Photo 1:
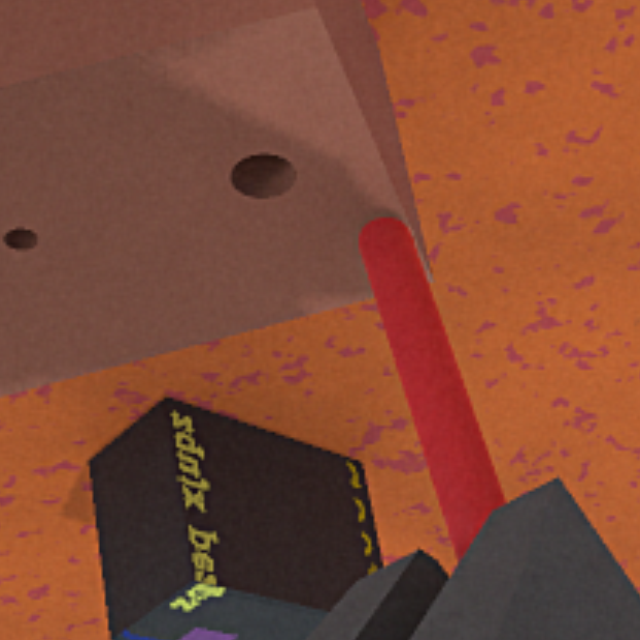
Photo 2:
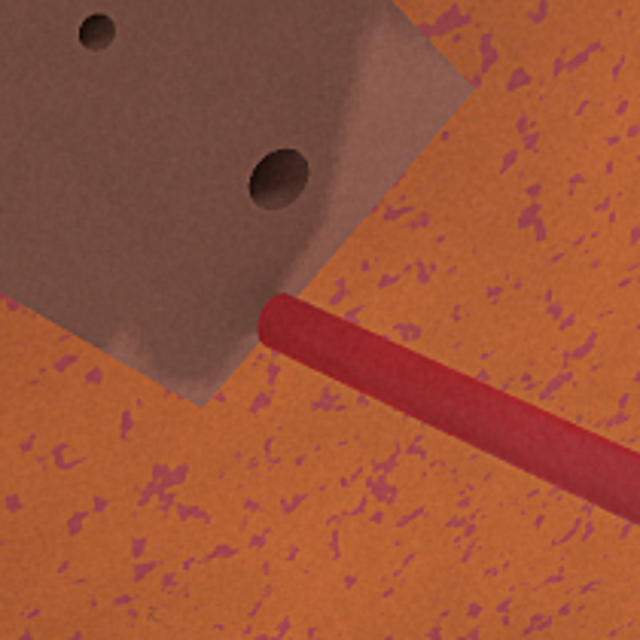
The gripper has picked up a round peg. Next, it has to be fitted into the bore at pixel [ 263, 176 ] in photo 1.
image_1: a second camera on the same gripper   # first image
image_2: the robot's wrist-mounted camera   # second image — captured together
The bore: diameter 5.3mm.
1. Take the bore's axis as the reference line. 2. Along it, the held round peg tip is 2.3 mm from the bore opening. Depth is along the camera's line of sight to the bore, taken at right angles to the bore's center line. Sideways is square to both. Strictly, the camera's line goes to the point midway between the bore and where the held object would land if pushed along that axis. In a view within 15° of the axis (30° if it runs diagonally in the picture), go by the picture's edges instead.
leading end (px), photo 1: [385, 240]
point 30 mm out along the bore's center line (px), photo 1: [321, 483]
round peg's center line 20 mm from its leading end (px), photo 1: [431, 379]
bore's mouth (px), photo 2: [279, 179]
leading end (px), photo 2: [278, 320]
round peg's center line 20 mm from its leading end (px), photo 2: [463, 407]
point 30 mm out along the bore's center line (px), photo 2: [492, 393]
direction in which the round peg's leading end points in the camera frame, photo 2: [-0.76, -0.41, 0.50]
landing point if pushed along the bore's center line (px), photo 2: [264, 305]
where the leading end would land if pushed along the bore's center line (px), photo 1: [380, 220]

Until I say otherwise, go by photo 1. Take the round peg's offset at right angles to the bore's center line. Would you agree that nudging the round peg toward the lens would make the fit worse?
No

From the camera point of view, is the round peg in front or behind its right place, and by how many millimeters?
Behind, 7.4 mm

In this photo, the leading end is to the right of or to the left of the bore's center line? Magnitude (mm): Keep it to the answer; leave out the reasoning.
8.8 mm right

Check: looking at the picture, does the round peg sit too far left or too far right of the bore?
Too far right

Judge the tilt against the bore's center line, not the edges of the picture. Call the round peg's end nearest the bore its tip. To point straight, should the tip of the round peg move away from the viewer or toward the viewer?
toward

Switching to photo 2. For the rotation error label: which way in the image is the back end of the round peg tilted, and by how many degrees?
Right, 17°

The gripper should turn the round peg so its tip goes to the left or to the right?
So the tip goes to the right.
